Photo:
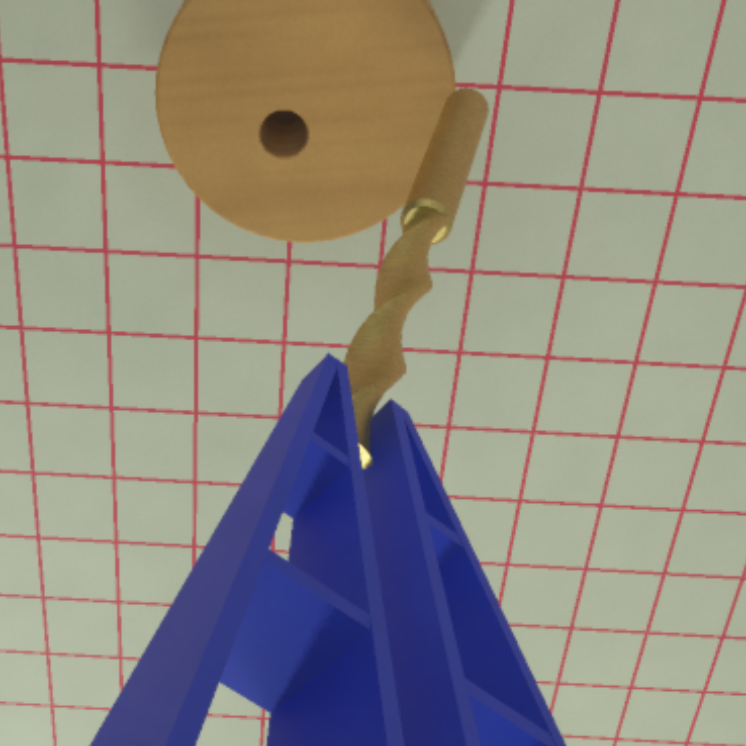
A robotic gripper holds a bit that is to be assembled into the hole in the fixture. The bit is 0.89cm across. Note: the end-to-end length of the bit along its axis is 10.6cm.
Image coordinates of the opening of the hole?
(283, 134)
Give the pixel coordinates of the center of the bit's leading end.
(467, 107)
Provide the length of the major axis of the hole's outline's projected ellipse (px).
48
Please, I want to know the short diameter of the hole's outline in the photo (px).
47
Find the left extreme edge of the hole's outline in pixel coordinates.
(260, 138)
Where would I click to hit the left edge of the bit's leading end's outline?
(449, 109)
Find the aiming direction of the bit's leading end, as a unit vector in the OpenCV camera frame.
[0.28, -0.61, 0.74]
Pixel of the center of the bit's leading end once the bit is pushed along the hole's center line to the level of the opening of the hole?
(462, 96)
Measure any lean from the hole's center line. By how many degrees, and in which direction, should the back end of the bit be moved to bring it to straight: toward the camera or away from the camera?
6°, toward the camera
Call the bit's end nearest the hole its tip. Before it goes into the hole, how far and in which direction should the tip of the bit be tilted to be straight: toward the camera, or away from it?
6° away from the camera
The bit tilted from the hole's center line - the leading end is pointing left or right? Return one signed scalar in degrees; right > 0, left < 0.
16
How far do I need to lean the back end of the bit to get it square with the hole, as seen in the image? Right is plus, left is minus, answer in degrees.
16°
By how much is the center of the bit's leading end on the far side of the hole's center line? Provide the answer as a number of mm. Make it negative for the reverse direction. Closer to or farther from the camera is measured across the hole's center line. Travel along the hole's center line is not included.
-1
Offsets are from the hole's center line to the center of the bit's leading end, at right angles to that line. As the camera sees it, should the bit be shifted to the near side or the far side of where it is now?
the far side
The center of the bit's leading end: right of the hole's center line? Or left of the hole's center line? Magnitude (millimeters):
38 mm right
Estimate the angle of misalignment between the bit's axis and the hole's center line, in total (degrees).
17
